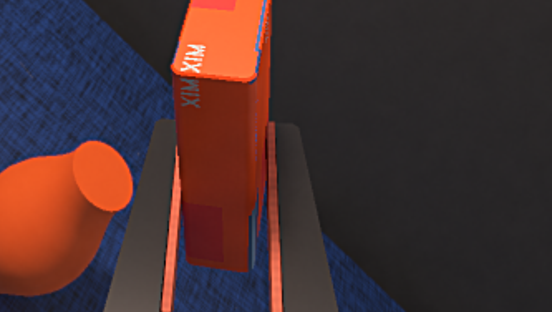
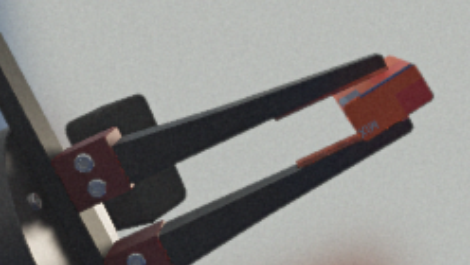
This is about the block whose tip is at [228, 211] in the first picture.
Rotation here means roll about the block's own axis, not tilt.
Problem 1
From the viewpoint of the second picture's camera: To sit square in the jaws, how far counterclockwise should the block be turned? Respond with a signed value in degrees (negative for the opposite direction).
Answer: -7
